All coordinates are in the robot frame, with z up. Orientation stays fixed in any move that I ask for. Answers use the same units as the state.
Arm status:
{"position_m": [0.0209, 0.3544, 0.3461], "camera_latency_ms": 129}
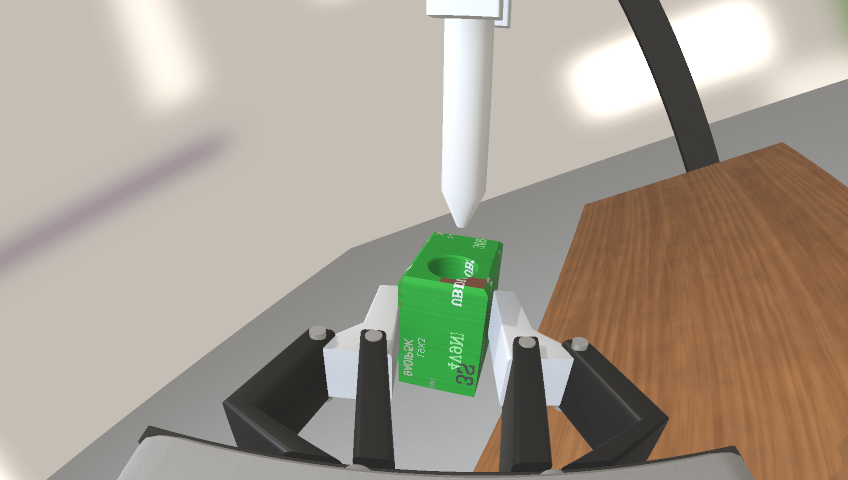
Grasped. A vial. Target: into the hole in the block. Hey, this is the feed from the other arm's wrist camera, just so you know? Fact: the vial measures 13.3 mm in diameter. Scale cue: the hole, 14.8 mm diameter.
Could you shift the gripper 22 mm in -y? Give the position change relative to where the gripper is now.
[0.0000, -0.0220, 0.0000]

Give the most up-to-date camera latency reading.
129 ms
